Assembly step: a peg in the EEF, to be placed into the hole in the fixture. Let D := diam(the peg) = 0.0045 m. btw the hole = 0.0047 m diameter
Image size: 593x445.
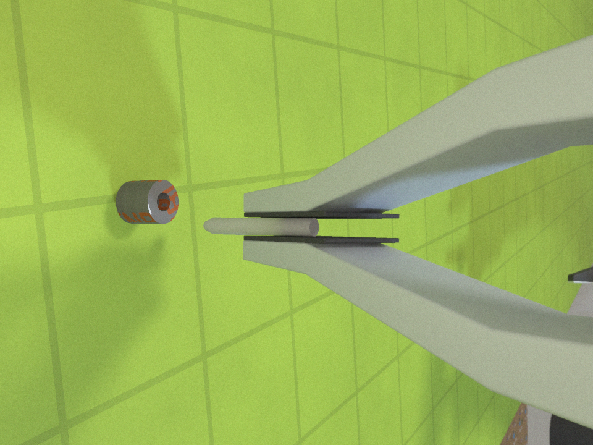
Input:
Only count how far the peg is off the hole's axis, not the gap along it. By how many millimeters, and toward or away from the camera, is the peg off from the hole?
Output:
14.8 mm away from the camera.
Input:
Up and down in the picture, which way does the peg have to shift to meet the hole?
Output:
Up
